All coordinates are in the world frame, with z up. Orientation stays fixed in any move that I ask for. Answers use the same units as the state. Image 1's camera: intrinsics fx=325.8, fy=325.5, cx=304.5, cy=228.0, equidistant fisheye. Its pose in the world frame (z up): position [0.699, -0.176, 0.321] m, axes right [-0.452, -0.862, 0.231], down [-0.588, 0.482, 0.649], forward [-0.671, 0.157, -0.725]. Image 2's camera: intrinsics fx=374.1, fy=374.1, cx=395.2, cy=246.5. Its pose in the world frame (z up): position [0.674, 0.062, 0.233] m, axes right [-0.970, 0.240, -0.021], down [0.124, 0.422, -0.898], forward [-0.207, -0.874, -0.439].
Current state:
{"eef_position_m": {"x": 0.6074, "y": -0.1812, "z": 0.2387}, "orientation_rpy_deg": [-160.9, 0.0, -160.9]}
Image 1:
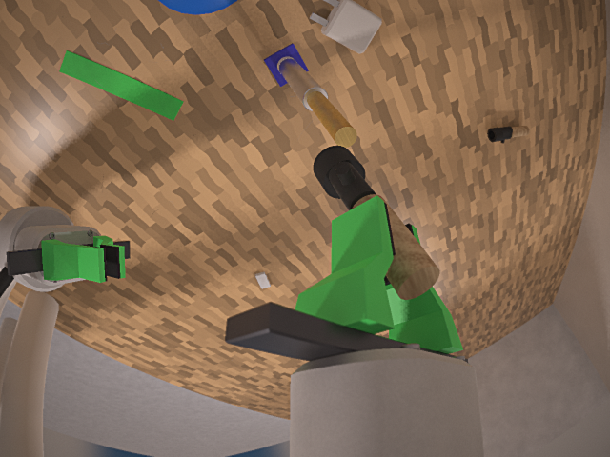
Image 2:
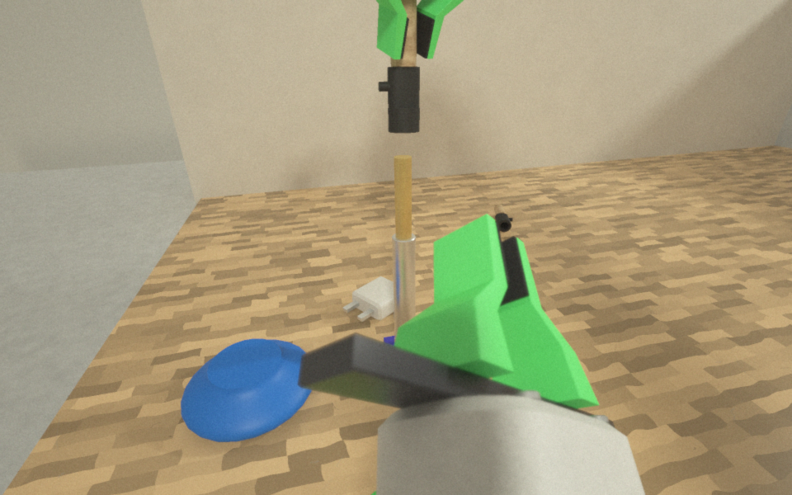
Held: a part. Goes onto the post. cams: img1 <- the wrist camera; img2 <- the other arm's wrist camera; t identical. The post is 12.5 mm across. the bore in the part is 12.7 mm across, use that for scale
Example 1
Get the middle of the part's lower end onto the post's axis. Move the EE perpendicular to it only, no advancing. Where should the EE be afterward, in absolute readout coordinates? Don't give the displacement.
{"x": 0.6049, "y": -0.1946, "z": 0.2387}
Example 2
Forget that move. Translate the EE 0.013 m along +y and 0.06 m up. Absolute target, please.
{"x": 0.6074, "y": -0.1682, "z": 0.2987}
